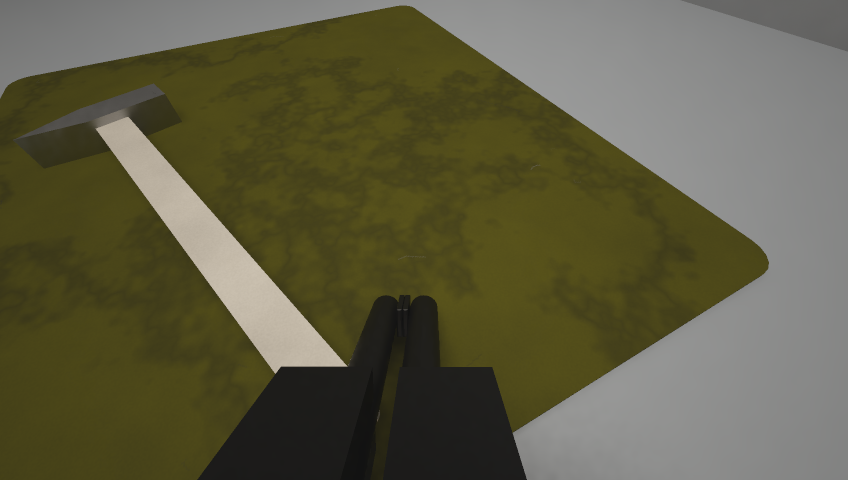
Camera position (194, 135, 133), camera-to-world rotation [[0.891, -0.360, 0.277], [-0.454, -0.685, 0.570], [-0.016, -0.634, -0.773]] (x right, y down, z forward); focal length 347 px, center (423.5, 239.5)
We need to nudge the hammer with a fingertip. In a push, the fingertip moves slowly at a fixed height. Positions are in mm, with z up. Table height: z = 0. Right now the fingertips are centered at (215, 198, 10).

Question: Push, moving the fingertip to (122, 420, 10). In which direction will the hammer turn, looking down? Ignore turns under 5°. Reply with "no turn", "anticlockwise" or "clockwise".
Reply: anticlockwise
